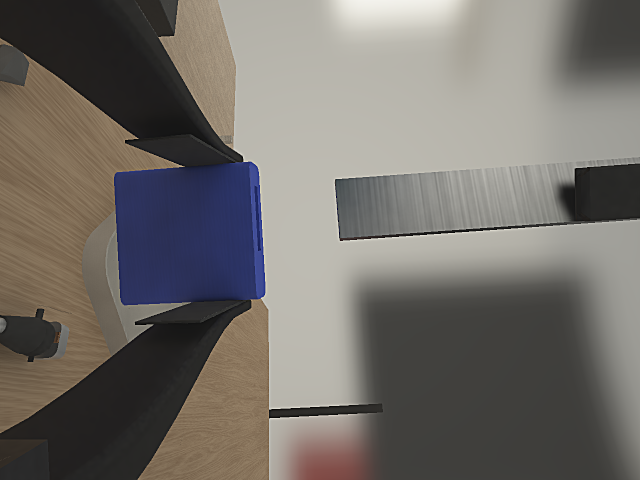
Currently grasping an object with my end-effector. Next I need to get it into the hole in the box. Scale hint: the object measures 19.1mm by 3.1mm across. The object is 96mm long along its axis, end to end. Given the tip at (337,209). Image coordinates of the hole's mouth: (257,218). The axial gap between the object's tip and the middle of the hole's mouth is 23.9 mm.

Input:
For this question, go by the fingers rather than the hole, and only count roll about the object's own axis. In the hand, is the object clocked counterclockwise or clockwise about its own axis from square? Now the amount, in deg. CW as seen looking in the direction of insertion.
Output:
clockwise, 21 deg
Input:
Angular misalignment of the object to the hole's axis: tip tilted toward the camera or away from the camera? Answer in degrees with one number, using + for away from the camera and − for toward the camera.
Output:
-5
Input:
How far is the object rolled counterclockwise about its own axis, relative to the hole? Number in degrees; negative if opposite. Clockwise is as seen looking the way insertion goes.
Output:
-15
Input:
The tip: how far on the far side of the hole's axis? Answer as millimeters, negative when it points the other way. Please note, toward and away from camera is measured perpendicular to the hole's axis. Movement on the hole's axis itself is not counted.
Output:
5.1
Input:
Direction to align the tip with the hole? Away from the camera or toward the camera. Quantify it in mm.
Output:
toward, 5.1 mm
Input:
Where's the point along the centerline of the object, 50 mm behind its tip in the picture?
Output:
(498,198)
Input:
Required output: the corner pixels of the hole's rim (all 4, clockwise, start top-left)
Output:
(254,185), (257,186), (260,250), (258,250)
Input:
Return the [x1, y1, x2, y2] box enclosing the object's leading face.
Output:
[334, 179, 339, 240]
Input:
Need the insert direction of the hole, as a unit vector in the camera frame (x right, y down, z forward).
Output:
[-0.99, 0.06, 0.10]
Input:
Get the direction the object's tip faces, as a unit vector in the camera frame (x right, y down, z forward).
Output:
[-1.00, 0.07, 0.01]
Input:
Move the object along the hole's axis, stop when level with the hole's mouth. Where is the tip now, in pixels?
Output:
(261,214)
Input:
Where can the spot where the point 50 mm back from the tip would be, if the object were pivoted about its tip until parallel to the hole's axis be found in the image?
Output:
(504,198)
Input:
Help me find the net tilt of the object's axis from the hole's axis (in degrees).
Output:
5 deg
